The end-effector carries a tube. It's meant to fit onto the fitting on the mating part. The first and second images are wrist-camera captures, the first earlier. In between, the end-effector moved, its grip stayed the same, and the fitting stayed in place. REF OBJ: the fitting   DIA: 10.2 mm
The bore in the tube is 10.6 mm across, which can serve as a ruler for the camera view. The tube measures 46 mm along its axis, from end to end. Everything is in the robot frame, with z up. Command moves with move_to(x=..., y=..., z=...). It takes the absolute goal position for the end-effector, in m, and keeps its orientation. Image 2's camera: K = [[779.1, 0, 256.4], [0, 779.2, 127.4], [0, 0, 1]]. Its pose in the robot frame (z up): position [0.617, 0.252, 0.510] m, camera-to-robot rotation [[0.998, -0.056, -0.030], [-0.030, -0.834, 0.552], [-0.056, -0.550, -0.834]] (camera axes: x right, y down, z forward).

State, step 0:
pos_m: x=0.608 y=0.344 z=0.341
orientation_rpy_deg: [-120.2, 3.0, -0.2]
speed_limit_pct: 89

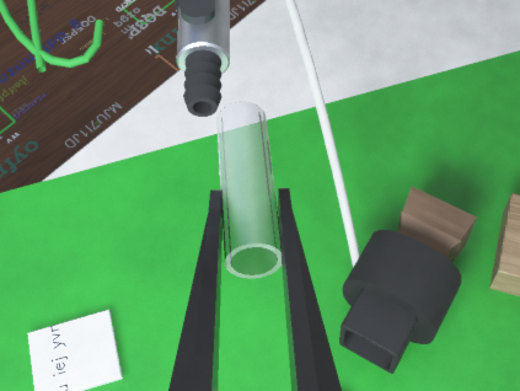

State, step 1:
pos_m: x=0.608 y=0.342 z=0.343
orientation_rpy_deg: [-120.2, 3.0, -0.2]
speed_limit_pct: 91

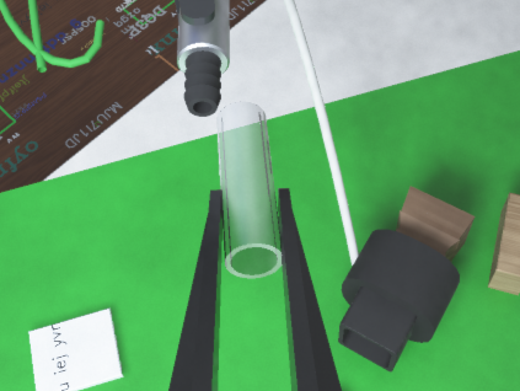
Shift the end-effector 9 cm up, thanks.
move_to(x=0.608, y=0.342, z=0.433)

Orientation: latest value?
[-120.2, 3.0, -0.2]
